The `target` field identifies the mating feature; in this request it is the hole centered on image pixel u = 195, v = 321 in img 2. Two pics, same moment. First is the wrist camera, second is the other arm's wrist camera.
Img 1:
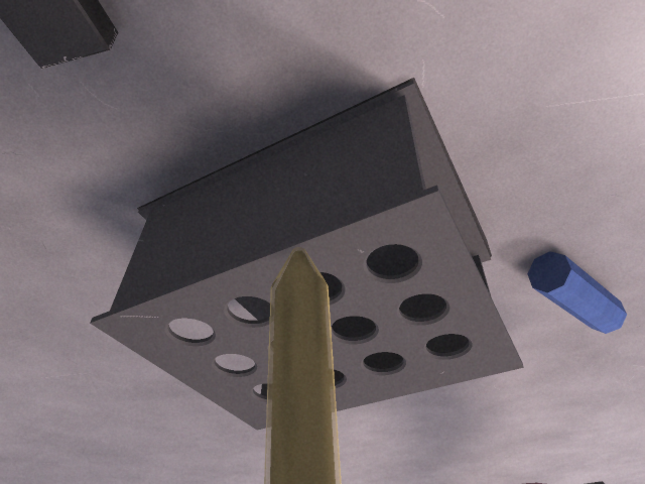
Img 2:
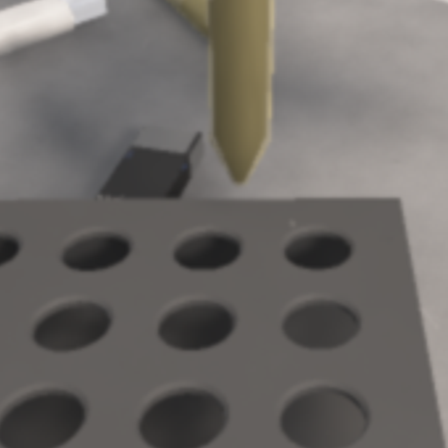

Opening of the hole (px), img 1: [353, 330]
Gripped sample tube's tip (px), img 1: [298, 251]
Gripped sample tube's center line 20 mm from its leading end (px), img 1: [300, 327]
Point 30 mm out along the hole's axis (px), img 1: [356, 436]
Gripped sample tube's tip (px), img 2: [239, 182]
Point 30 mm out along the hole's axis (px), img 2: [183, 169]
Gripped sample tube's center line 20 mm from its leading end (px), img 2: [240, 97]
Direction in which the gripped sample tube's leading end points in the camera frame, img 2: [-0.05, 0.83, 0.55]
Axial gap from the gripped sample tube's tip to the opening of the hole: 3.4 mm
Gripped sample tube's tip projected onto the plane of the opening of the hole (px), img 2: [240, 196]
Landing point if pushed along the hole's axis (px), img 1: [299, 240]
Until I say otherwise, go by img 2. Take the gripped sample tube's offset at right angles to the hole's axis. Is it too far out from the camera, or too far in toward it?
Too far out from the camera, 37.7 mm.
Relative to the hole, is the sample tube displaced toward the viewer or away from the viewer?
Away from the viewer
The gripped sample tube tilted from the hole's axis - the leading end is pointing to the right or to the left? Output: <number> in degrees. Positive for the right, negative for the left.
-2
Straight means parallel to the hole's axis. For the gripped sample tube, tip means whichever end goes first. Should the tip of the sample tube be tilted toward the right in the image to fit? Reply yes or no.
yes
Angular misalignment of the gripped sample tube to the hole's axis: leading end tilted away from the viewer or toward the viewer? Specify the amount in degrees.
3° away
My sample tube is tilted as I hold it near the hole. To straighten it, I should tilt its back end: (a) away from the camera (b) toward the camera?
a
